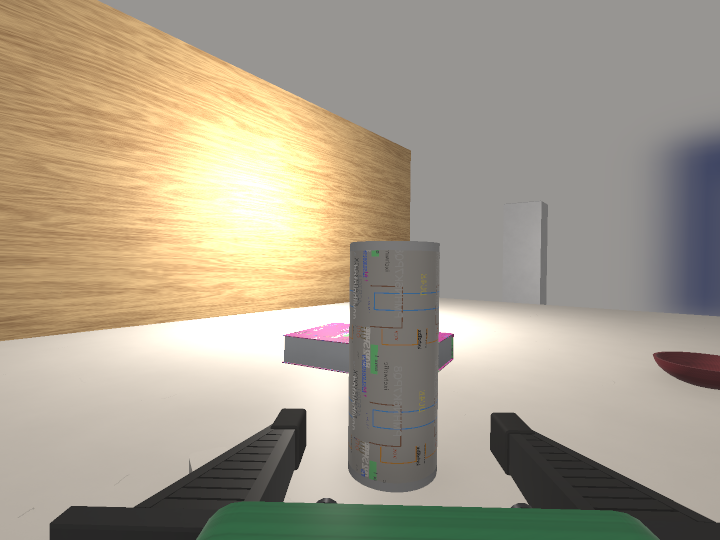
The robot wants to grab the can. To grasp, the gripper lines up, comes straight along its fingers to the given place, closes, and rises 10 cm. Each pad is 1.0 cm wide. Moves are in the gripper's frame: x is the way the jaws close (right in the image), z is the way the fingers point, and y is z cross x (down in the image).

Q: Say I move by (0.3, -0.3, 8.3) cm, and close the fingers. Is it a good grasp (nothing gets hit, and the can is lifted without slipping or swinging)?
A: No

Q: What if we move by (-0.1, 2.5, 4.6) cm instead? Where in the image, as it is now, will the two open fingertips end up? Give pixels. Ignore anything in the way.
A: (321, 439) and (454, 442)

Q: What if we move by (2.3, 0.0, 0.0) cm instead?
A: (375, 429) and (560, 433)
